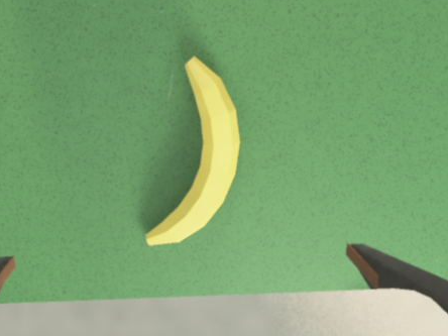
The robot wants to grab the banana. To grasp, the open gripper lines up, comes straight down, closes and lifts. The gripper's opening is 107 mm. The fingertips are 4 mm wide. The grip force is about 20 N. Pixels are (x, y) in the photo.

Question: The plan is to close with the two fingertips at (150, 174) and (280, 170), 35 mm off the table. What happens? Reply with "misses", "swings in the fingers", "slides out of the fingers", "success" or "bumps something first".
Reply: misses
